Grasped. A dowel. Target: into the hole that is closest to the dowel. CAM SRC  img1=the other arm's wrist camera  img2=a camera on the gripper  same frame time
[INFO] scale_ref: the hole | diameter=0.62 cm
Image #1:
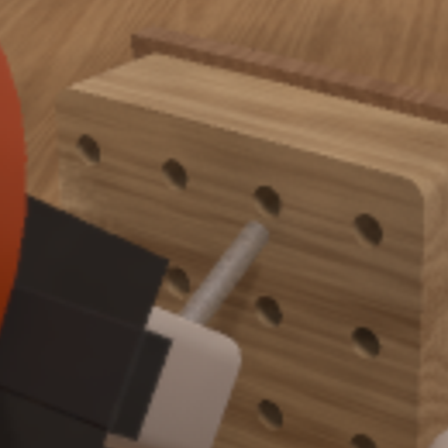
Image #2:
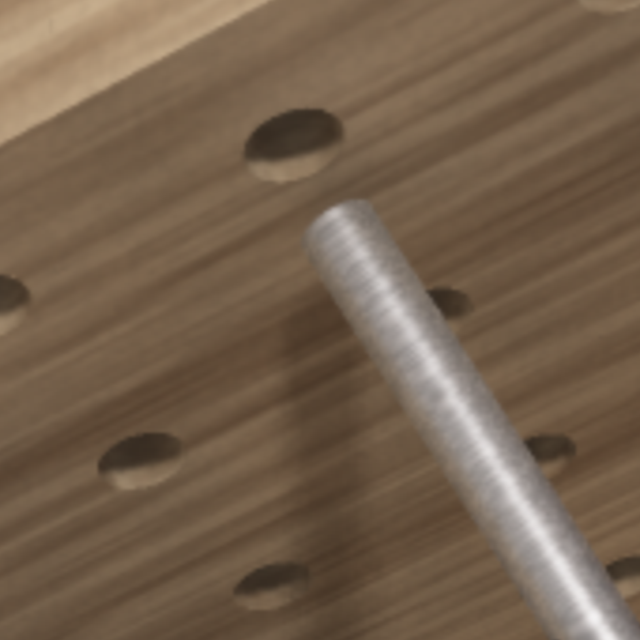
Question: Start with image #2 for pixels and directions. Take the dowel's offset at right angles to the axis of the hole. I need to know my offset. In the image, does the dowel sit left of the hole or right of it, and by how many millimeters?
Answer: Right of it, 1 mm
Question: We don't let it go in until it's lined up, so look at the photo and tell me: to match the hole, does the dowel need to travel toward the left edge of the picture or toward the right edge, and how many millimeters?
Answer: Toward the left edge, 1 mm
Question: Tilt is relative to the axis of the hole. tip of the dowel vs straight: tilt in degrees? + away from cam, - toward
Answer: -14°
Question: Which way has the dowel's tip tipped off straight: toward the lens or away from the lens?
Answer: Toward the lens, by 14°.
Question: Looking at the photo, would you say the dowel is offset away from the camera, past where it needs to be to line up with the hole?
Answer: Yes
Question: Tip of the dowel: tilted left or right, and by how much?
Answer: Left by 12°
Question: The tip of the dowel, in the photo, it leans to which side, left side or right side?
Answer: left
